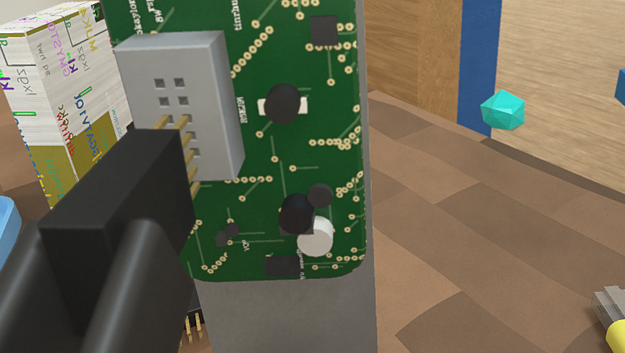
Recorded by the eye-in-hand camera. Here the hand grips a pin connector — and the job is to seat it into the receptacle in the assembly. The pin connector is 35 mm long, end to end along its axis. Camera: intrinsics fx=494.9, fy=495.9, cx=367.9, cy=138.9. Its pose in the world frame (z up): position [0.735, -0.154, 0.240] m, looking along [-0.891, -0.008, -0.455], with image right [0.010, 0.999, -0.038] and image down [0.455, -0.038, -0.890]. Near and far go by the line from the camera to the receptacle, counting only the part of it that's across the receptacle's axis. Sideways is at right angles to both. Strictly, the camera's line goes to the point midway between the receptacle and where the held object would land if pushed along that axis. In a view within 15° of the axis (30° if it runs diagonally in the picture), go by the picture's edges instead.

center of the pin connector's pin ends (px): (182, 152)
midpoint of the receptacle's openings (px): (177, 119)
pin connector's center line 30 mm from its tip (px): (106, 260)
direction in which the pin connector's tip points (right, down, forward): [0.00, -0.46, 0.89]
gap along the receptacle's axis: 1.4 mm
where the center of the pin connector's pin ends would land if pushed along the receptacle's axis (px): (184, 148)

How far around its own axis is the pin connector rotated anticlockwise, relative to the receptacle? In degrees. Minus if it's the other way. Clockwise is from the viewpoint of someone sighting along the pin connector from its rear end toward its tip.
-3

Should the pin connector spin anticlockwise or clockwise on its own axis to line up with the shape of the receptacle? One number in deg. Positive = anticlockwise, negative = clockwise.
3

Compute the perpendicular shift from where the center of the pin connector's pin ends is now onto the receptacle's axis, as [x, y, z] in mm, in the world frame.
[0.0, -0.1, 6.1]

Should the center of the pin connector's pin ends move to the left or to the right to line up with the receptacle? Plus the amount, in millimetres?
left, 4.1 mm

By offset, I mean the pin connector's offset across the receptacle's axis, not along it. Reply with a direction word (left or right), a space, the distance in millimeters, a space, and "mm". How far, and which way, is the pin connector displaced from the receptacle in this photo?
right 4.1 mm

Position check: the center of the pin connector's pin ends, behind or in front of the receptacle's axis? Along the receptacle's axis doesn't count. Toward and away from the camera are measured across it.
behind

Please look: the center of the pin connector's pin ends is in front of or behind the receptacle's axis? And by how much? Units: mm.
behind, 4.5 mm

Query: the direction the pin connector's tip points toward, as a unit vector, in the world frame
[-1.00, 0.01, 0.00]

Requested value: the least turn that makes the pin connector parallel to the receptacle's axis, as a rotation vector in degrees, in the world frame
[0, 0, 1]

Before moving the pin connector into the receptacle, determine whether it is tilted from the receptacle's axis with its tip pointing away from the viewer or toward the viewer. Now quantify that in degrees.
toward, 1 degree
